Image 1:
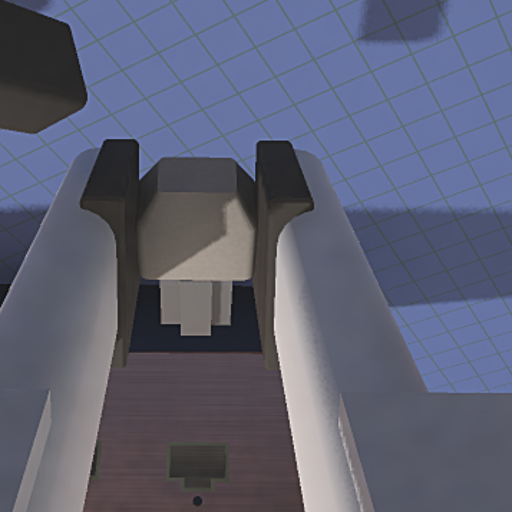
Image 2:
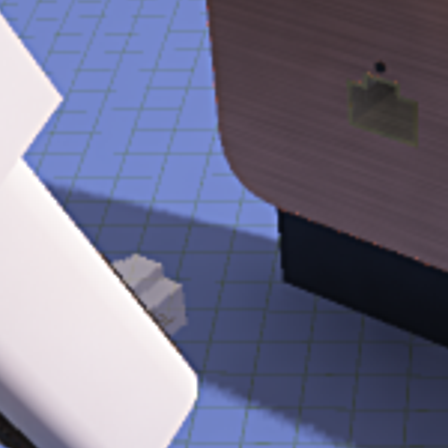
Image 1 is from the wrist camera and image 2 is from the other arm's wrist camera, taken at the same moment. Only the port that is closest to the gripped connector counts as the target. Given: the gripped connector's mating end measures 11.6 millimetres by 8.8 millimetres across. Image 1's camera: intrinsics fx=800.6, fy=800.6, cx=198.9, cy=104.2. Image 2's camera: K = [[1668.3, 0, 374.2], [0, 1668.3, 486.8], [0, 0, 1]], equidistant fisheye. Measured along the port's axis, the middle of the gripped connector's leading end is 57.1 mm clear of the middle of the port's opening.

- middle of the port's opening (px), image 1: (197, 461)
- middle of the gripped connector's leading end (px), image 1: (195, 309)
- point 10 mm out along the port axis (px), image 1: (198, 439)
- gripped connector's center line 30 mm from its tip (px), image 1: (197, 188)
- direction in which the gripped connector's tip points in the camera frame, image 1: [-0.01, 0.76, 0.65]
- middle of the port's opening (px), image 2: (382, 113)
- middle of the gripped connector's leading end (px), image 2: (153, 289)
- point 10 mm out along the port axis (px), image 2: (346, 140)
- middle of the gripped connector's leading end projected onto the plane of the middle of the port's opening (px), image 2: (386, 110)
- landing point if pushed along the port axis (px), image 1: (194, 464)
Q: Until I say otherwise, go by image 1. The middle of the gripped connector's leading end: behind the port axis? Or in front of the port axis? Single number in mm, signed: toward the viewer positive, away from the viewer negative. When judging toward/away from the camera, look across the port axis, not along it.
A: 0.8
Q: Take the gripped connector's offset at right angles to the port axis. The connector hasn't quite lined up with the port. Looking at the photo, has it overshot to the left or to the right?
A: It has overshot to the left.
